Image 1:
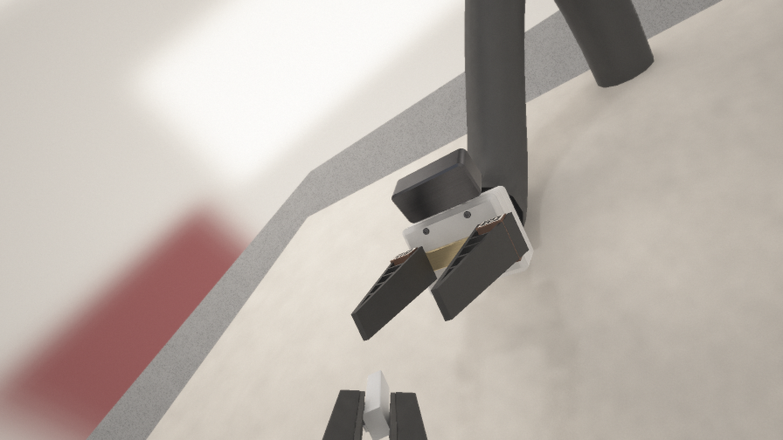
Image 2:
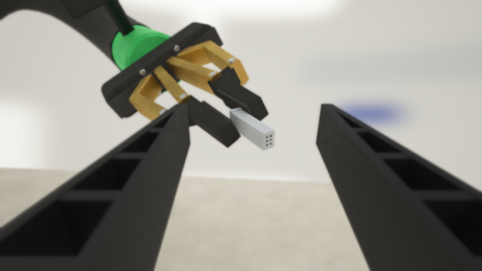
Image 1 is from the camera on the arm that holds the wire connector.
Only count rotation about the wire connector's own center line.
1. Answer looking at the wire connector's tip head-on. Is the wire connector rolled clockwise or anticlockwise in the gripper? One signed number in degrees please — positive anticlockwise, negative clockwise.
-26.8

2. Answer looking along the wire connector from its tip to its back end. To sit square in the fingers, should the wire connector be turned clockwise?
no

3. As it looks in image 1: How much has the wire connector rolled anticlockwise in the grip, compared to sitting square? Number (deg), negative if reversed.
26.8

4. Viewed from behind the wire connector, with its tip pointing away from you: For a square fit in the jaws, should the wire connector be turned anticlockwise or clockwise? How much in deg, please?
clockwise, 26.8 degrees
